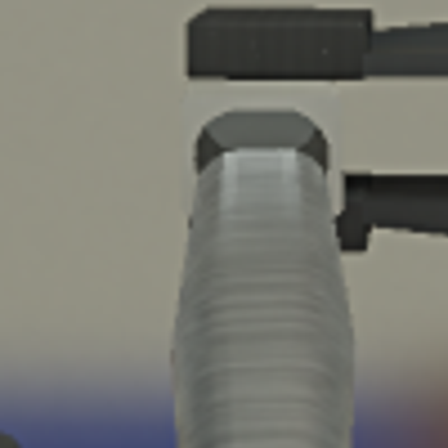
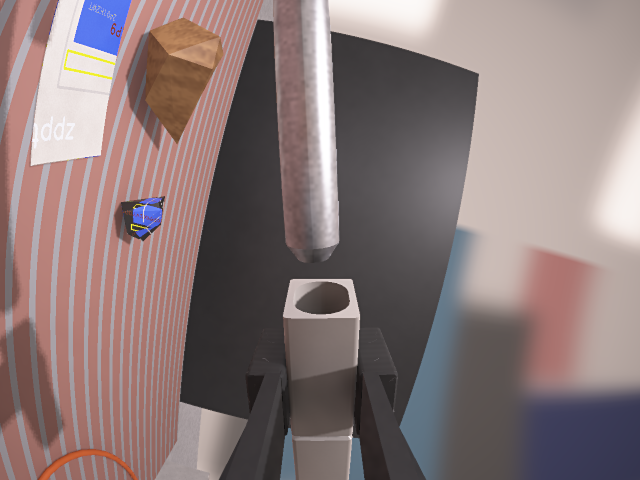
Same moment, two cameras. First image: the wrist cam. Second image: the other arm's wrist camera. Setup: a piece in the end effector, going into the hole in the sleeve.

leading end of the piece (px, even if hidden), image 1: (262, 187)
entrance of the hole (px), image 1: (261, 157)
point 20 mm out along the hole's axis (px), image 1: (262, 191)
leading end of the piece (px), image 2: (313, 255)
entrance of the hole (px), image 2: (321, 296)
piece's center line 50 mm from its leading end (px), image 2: (301, 25)
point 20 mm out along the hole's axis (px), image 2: (320, 210)
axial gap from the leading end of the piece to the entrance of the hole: 10.0 mm
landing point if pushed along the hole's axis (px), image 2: (313, 296)
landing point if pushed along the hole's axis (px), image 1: (261, 170)
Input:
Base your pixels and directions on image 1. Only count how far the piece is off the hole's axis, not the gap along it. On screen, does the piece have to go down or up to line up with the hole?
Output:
Up
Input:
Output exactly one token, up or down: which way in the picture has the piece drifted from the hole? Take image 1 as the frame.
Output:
down
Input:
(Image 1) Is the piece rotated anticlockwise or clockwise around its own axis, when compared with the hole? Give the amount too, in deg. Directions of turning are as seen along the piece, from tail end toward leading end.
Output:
anticlockwise, 2°
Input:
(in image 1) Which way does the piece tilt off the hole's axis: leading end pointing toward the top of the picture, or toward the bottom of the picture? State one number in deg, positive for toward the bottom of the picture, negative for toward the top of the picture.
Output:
-2
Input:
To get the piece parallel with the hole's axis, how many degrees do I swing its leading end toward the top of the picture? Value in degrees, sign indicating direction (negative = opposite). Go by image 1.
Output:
-2
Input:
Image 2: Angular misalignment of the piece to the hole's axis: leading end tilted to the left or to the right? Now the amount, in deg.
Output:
right, 2°
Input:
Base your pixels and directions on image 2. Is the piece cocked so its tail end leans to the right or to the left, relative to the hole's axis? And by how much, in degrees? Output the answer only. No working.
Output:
left, 2°
